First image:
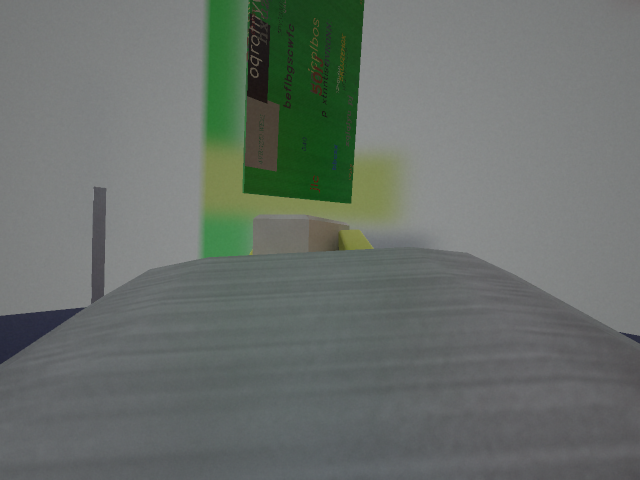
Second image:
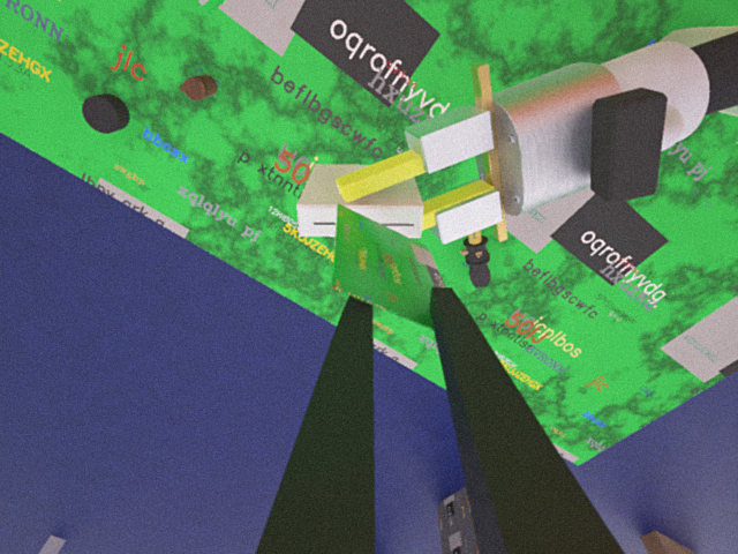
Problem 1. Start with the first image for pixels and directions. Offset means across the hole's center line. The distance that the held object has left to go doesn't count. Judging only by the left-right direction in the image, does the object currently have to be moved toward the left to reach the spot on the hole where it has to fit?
No
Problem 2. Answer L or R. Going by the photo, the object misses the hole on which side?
L
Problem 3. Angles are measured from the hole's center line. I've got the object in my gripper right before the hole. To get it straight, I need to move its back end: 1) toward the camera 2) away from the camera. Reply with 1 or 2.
2
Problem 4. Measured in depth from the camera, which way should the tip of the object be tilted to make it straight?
Toward the camera
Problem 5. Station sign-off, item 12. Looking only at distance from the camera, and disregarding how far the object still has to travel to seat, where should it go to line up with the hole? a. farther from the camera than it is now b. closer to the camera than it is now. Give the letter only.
a
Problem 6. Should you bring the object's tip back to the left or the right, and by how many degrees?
The right, 1.6°
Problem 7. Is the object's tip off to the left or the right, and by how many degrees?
The left, 1.6°
